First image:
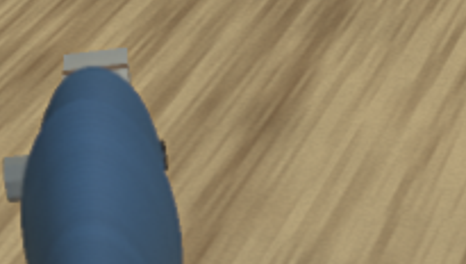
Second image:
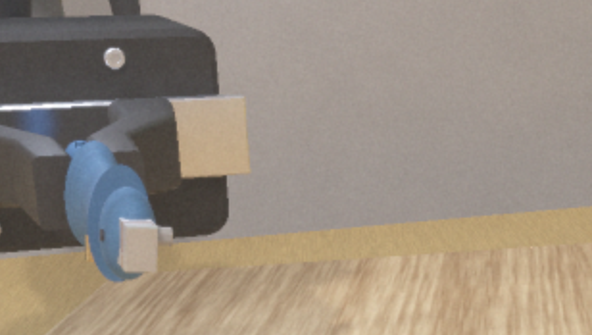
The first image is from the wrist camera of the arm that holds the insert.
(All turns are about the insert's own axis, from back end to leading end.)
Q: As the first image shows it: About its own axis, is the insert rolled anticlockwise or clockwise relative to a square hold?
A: anticlockwise

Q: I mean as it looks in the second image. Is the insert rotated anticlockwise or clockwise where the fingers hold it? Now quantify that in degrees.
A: clockwise, 7°

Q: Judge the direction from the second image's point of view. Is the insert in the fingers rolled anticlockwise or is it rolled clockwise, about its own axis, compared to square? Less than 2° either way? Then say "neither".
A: clockwise

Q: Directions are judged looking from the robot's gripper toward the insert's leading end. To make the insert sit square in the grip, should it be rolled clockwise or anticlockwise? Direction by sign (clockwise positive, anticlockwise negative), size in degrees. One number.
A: 7
